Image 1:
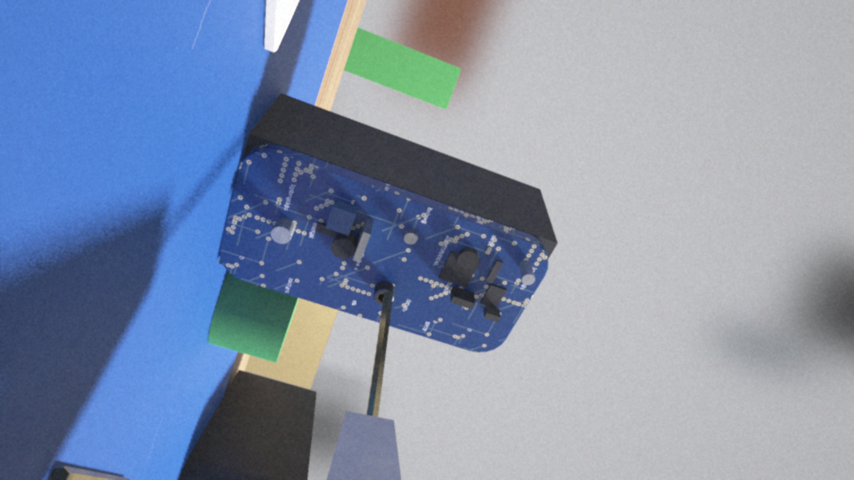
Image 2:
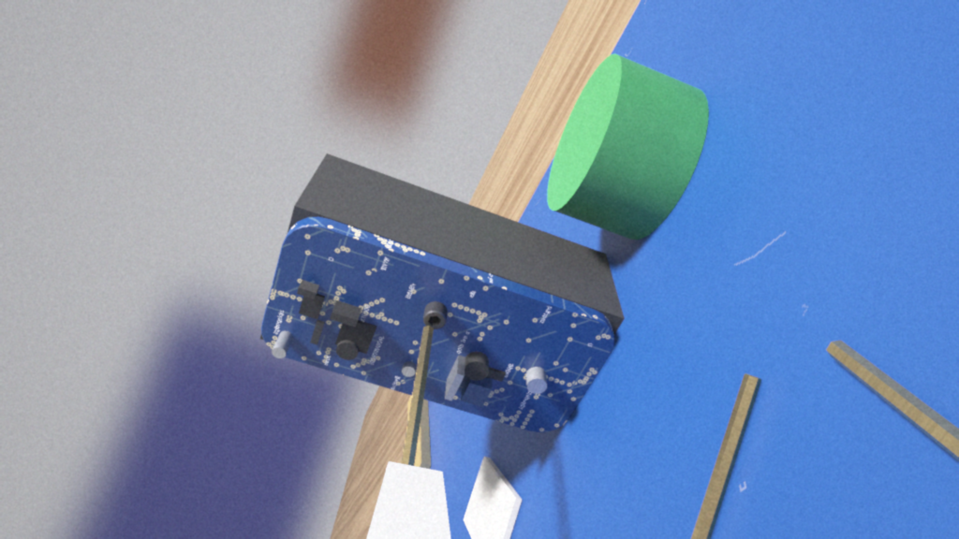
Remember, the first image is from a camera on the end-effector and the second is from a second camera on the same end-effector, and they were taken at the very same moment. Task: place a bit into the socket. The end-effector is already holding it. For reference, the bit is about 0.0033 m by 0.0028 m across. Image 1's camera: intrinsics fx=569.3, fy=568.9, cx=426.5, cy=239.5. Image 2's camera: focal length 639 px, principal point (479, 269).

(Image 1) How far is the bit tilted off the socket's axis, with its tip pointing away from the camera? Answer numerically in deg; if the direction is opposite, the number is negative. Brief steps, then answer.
If it were straight, the bit would be seen about 37° from end-on
It's seen about 37° from end-on
Its rear end leans 37 - 37 = 0°
Answer: 0
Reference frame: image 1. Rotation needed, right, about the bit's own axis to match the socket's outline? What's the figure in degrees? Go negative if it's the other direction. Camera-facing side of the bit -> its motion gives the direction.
7
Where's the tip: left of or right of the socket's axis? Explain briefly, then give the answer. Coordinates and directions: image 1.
Tip at (388, 294), socket at (383, 298)
Gap along the axis ≈ 1.2 mm
Pushed straight in, it lands at (388, 292)
Its miss has a component of 4.5 px right
Scale that way ≈ 3.09 px/mm
Offset = 4.5 / 3.09 = 1.5 mm
Answer: Right
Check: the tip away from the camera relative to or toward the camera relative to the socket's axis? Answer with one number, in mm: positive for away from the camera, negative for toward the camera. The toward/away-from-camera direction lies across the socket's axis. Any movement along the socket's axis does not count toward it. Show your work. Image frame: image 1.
Image 1: tip at (388, 294), socket at (383, 298)
Image 2: tip at (428, 329), socket at (434, 320)
Let g be the gap along the axis, d the offset away from image 1's camera, and s the offset to the right in image 1
s ≈ 1.5 mm
In image 1 it looks -1.2 mm out along the axis: 0.61 g + 0.79 d - 0.01 s = -1.2
In image 2 it looks 2.7 mm out along the axis: 0.6 g - 0.8 d = 2.7
Solving: g = 1.2 mm, d = -2.5 mm
Answer: -2.5
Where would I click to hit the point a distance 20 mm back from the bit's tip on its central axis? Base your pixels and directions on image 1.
(382, 336)
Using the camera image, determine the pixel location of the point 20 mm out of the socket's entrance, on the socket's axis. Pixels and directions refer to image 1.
(377, 339)
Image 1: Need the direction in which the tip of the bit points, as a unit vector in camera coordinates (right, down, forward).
[0.02, -0.52, 0.85]
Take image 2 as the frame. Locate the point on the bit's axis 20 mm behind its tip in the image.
(421, 376)
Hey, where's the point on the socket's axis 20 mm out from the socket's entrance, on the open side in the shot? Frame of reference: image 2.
(428, 366)
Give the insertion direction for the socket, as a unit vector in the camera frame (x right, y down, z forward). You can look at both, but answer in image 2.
[0.02, -0.52, 0.85]
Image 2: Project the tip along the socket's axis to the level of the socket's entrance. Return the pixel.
(428, 326)
